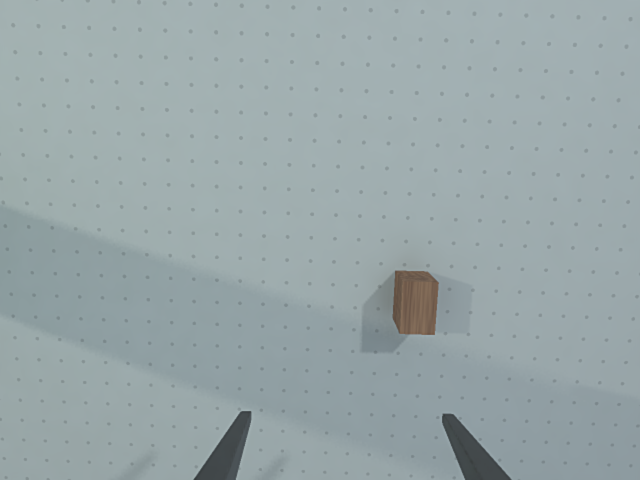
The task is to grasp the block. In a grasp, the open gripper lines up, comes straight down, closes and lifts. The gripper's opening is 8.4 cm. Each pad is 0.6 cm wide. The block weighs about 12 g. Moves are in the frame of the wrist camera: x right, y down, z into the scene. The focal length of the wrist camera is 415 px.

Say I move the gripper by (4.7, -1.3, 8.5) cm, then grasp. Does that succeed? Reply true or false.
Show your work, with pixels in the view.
Open fingertips: (346, 339) and (476, 341)
Their height above the table: 1.6 cm
Way in: clear.
Between the pads: nothing. They close 0.6 cm to the side of it.
Answer: false

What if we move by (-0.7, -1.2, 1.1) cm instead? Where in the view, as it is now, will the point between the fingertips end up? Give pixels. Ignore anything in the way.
(330, 380)

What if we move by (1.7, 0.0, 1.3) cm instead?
(379, 404)

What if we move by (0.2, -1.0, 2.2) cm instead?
(347, 377)

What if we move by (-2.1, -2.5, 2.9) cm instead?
(302, 344)
